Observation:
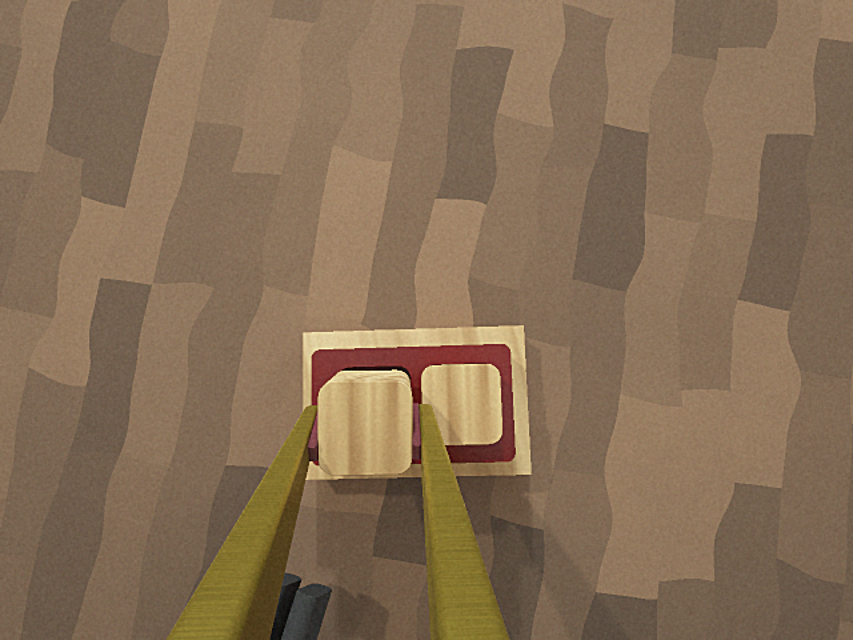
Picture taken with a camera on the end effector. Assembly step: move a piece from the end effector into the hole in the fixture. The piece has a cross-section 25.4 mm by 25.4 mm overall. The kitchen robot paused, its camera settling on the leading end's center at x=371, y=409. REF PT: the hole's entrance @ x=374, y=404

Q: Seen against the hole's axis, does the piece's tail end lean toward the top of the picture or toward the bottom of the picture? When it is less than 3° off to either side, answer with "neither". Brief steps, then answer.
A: Leading end at x=371, y=409
20 mm back along its center line: x=367, y=421
If it were straight, that would be at x=361, y=413
The difference has a component of 8.1 px toward the bottom of the picture
At about 3.52 px/mm, that's 8.1 / 3.52 = 2.3 mm
Its tail end leans asin(2.3 / 20) = 7° that way, so its leading end points toward the top of the picture
Answer: Down

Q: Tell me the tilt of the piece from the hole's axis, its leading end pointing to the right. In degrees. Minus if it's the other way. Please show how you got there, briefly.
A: Leading end at x=371, y=409
20 mm back along its center line: x=367, y=421
If it were straight, that would be at x=361, y=413
The difference has a component of 6.1 px to the right
At about 3.45 px/mm, that's 6.1 / 3.45 = 1.8 mm
Its tail end leans asin(1.8 / 20) = 5° that way, so its leading end points to the left
Answer: -5

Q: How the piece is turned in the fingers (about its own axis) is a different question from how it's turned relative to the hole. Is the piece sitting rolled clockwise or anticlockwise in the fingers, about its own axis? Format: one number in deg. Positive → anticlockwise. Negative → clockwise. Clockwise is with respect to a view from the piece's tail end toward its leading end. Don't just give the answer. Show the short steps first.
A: Across its leading end, its midline runs from x=332, y=409 to x=410, y=408
Square in the fingers, that would run from x=332, y=409 to x=410, y=408
So it's rolled about 0°
Answer: 0

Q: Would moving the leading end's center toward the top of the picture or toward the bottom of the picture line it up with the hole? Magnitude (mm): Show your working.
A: Leading end at x=371, y=409, hole at x=374, y=404
Gap along the axis ≈ 12.2 mm
Pushed straight in, it lands at x=376, y=406
Its miss has a component of 2.6 px toward the bottom of the picture
Scale that way ≈ 2.87 px/mm
Offset = 2.6 / 2.87 = 0.9 mm
Answer: Up, 0.9 mm

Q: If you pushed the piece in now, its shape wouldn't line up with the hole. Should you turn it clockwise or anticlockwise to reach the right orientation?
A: Turn it anticlockwise.

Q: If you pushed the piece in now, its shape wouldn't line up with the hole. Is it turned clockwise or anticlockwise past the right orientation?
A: It's turned clockwise past it.

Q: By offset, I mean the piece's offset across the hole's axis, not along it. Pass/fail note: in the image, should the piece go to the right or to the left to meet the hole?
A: To the left

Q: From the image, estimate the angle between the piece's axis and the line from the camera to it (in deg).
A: 11°

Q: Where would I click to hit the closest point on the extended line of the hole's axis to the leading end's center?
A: x=369, y=406
